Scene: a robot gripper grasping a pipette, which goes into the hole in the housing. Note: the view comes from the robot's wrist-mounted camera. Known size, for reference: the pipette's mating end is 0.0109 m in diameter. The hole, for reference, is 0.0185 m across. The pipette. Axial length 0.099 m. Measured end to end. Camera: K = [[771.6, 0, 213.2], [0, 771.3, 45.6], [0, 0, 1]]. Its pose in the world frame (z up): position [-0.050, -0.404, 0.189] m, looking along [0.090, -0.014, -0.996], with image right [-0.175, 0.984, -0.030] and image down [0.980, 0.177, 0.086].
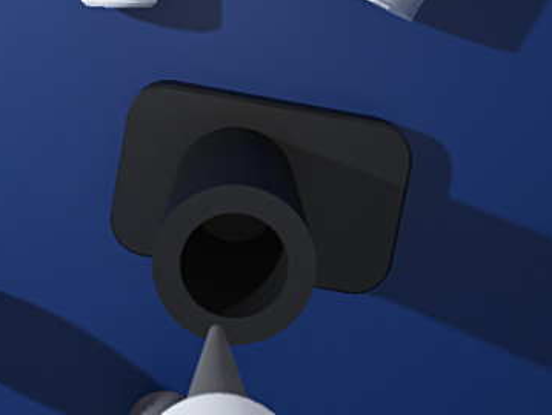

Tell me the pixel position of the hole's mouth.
(234, 265)
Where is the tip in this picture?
(216, 332)
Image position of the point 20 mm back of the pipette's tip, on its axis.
(217, 391)
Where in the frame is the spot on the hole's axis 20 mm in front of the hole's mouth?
(233, 317)
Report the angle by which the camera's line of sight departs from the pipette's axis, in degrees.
20°
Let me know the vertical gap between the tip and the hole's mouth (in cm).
1.49 cm
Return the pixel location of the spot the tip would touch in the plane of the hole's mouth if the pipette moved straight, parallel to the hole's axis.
(218, 292)
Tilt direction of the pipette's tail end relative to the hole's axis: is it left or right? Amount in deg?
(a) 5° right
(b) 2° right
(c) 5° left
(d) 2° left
b
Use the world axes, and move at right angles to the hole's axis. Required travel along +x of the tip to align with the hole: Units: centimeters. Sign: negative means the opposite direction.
-0.51
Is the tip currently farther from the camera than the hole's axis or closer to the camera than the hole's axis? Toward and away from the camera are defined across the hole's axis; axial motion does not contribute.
Farther
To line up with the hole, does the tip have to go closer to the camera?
Yes
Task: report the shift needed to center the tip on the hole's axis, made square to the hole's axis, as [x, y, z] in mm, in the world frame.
[-5.1, 1.7, 0.0]
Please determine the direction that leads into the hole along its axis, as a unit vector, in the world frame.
[0.00, 0.00, -1.00]
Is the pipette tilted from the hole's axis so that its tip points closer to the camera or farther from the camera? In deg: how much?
Farther, 5°
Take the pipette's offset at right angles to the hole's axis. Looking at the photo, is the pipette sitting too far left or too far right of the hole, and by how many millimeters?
Too far left, 2.4 mm
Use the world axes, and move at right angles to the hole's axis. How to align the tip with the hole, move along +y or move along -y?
+y
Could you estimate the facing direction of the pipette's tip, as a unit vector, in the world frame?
[0.09, -0.01, -1.00]
